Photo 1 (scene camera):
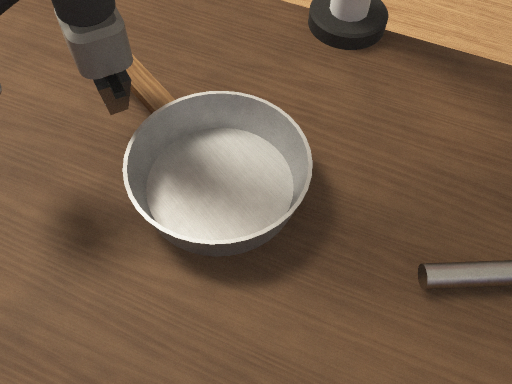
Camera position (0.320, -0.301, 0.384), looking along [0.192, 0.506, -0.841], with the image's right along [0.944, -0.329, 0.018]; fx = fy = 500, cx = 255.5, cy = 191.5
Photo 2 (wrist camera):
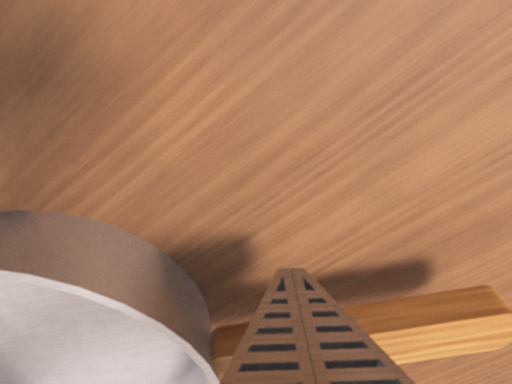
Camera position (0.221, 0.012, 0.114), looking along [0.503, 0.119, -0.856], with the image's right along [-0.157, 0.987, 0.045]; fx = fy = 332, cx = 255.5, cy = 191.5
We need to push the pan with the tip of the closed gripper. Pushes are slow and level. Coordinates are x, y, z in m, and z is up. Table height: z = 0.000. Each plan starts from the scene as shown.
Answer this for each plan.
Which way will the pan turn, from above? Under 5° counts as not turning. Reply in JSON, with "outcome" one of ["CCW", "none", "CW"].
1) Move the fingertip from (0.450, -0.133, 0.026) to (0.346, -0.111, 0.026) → {"outcome": "CW"}
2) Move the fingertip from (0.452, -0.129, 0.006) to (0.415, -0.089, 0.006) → {"outcome": "none"}
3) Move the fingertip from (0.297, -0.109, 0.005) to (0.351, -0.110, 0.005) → {"outcome": "CCW"}
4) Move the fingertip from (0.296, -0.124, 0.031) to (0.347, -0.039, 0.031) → {"outcome": "CW"}
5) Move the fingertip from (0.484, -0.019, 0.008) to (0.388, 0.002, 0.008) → {"outcome": "CCW"}
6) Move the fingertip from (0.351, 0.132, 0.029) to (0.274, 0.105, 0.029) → {"outcome": "CCW"}
